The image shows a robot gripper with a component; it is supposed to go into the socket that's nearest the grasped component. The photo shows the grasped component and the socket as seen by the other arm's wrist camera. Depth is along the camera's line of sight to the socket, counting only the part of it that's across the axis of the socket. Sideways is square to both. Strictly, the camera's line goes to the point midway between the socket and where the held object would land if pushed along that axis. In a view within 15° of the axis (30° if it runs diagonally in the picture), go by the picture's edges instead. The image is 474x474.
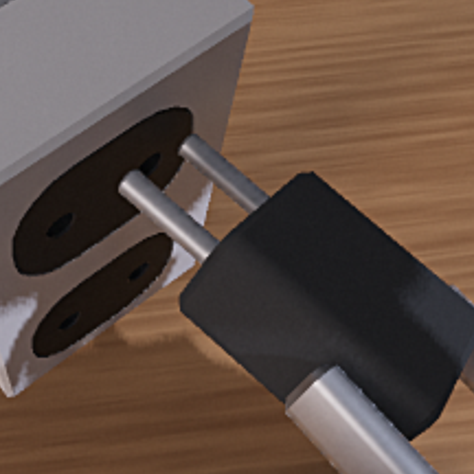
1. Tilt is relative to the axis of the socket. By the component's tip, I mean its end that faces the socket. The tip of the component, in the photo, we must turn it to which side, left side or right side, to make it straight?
right

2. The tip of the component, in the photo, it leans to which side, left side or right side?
left

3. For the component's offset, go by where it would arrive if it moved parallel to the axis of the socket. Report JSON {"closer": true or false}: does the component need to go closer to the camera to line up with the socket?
{"closer": false}

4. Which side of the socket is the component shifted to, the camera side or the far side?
The camera side, 6 mm.

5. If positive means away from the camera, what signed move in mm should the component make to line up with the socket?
+6 mm

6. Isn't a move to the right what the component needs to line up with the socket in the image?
No

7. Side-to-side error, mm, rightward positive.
10 mm

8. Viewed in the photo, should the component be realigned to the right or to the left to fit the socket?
Left

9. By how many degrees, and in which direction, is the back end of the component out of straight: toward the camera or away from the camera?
10°, away from the camera
